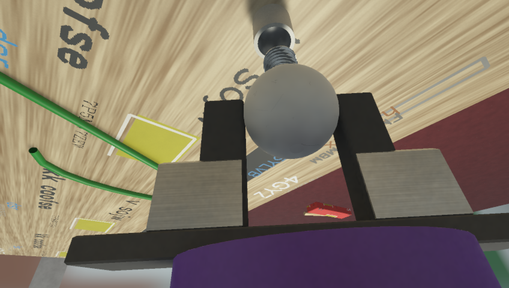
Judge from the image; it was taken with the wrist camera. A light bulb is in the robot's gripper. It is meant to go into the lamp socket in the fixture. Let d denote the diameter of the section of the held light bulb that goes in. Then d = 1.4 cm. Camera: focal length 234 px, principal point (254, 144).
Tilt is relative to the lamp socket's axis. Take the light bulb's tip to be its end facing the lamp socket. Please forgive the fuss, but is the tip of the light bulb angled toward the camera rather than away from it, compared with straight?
No

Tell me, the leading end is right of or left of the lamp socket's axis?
Right

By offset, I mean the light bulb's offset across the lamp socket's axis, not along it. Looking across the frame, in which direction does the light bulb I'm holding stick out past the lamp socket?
To the right.

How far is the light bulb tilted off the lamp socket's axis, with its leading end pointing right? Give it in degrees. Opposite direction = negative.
-1.1

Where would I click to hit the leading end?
(279, 60)

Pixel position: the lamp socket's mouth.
(274, 43)

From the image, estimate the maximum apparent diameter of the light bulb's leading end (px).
33 px

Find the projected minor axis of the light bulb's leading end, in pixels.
28 px

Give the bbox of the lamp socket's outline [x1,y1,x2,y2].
[257, 26, 291, 57]

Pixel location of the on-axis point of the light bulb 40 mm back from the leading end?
(293, 130)

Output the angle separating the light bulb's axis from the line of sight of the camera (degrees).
31.7°

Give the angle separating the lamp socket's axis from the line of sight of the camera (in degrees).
32.7°

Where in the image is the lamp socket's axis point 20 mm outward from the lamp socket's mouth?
(278, 71)

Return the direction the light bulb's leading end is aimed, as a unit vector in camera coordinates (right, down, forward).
[-0.04, -0.77, 0.64]

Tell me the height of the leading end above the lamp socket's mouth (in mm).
13.3 mm

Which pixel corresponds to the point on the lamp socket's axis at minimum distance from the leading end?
(277, 61)

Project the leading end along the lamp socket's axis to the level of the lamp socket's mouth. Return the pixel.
(276, 42)

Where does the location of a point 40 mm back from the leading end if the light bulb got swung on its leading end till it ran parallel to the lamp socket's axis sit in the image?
(291, 137)

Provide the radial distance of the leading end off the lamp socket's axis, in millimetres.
1.0 mm
